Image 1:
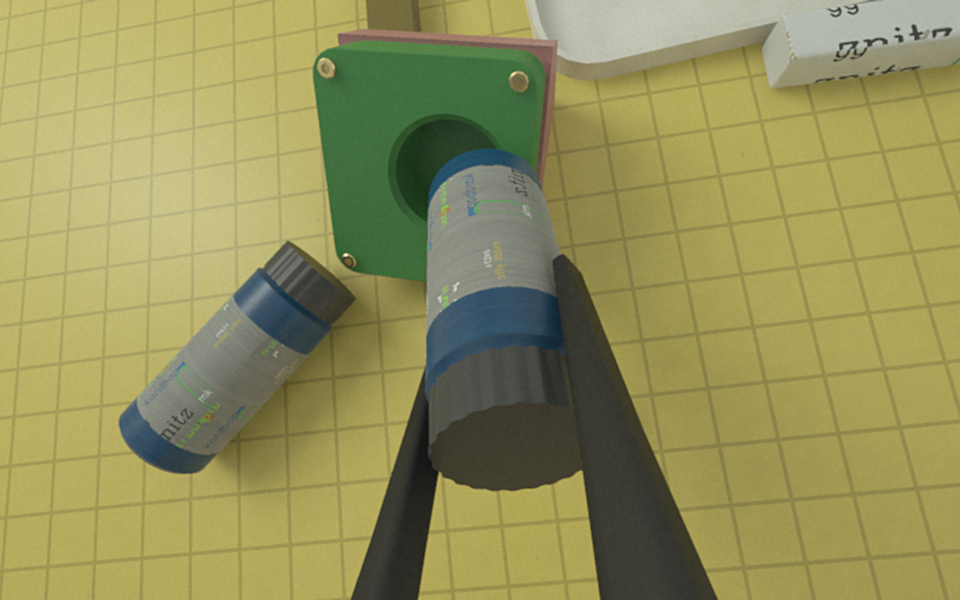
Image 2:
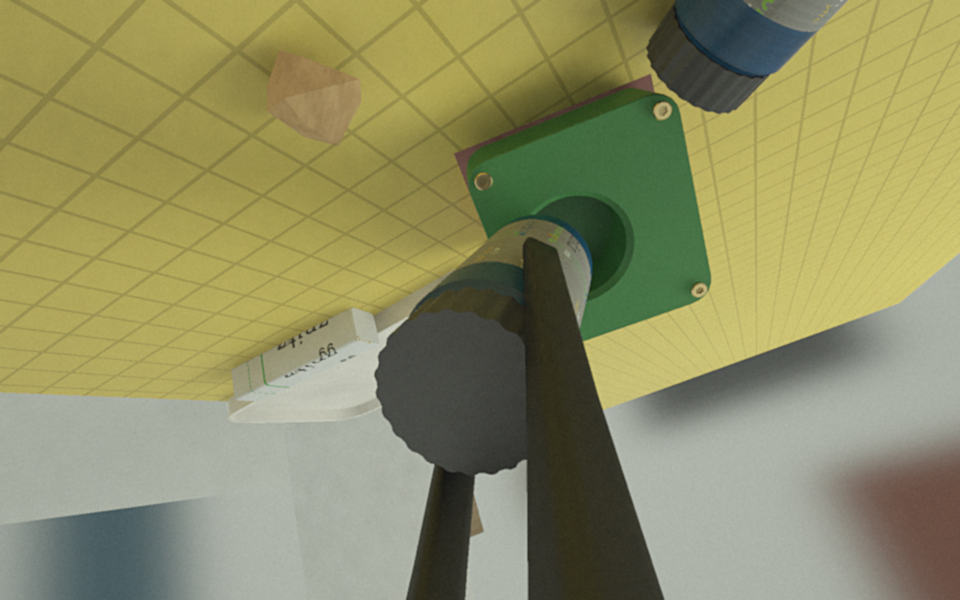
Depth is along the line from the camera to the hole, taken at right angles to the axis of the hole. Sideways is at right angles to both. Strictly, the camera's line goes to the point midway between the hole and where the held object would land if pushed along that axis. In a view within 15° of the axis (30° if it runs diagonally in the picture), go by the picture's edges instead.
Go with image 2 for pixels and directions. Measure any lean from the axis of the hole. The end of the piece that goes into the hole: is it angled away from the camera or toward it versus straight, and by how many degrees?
Away from the camera, 14.4°
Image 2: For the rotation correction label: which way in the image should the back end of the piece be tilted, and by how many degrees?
Right, 13.1°
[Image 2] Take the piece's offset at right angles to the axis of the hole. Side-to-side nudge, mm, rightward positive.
12.5 mm
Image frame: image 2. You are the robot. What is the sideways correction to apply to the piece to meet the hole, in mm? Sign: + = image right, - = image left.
+12.5 mm
